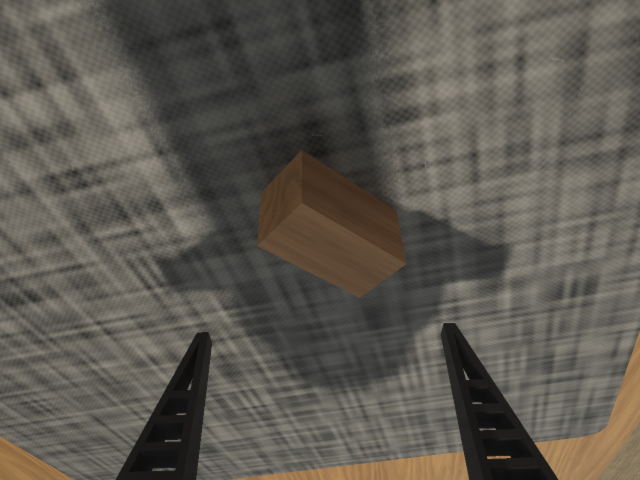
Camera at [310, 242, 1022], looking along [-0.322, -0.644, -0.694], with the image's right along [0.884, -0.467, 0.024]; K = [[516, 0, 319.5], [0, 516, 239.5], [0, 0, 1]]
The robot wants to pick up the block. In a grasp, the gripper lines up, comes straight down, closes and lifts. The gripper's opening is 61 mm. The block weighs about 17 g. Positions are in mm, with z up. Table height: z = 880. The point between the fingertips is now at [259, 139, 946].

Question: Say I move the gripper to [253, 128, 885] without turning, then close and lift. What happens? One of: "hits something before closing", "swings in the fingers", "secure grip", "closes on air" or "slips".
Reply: secure grip

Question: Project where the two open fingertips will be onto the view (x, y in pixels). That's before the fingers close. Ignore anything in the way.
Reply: [232, 214] and [401, 207]

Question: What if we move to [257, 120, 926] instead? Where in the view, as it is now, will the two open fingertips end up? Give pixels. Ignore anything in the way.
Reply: [248, 317] and [442, 310]

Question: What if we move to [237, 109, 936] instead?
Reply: [214, 376] and [400, 369]

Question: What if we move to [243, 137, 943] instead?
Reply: [167, 349] and [386, 341]

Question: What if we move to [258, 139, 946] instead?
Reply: [206, 339] and [436, 330]
